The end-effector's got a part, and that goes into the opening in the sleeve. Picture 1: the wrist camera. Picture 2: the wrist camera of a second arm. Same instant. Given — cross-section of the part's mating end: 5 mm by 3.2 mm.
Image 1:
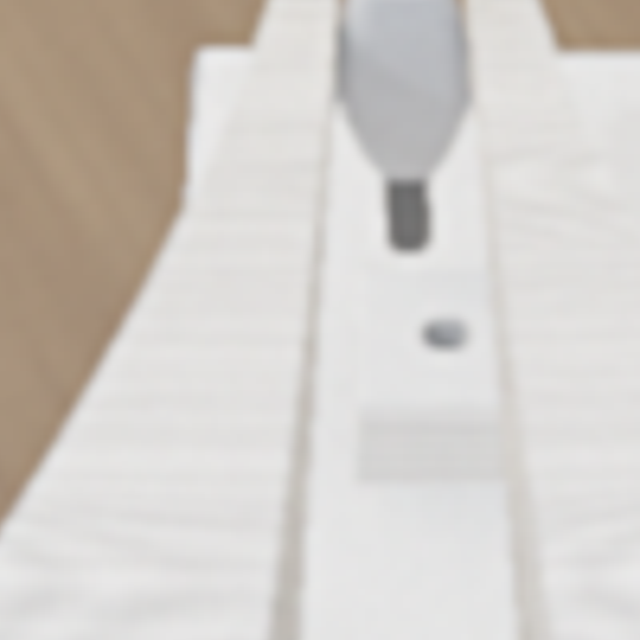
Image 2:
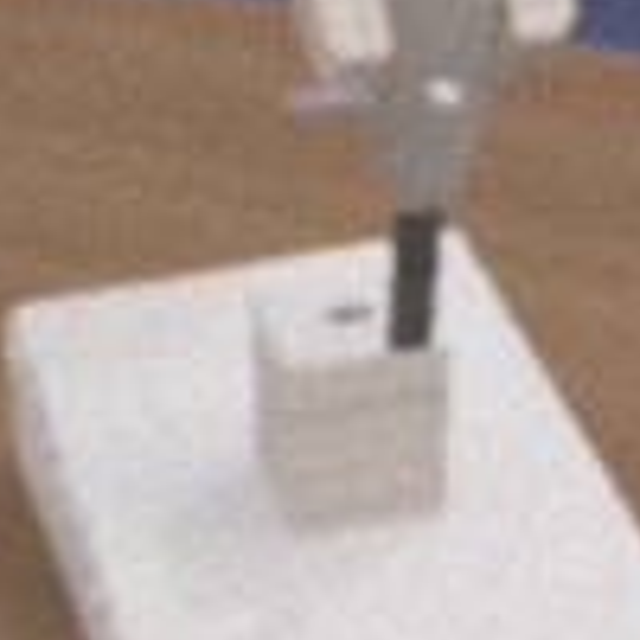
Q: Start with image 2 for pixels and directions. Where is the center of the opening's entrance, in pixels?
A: (348, 313)

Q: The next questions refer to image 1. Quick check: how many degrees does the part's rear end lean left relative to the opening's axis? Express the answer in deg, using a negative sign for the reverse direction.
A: 3

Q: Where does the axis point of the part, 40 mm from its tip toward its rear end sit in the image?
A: (402, 18)

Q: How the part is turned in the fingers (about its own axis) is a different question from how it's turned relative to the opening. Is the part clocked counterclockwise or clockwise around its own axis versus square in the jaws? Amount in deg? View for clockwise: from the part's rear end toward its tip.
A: Can't tell exactly from this view: somewhere between 20 degrees clockwise and 14 degrees counterclockwise. A closer look or another angle would help.

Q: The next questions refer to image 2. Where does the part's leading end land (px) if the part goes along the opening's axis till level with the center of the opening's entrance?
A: (409, 358)

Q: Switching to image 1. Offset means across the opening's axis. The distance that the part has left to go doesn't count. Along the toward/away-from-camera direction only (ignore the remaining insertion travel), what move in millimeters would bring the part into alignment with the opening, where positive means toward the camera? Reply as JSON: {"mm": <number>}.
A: {"mm": 9}

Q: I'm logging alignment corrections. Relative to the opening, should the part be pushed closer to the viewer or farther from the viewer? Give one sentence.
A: It should be pushed closer to the viewer.

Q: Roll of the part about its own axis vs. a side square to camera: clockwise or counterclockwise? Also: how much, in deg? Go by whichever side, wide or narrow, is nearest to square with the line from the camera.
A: Hard to tell from this view: probably between 10 degrees clockwise and 23 degrees counterclockwise. A closer look or another angle would help.

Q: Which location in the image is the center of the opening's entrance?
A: (445, 334)

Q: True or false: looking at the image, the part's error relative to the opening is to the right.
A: False

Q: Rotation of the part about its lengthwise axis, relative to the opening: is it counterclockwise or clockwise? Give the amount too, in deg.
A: Unclear from this view: probably between 26 degrees clockwise and 8 degrees counterclockwise. I'd look again from closer, or from another side.

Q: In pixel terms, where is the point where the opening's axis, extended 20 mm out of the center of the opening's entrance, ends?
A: (457, 239)

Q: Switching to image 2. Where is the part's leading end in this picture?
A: (410, 342)

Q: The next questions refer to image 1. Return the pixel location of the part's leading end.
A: (408, 241)

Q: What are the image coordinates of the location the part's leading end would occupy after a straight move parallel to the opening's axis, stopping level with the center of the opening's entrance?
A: (408, 250)

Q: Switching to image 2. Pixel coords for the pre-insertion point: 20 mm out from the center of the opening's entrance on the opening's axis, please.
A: (346, 138)
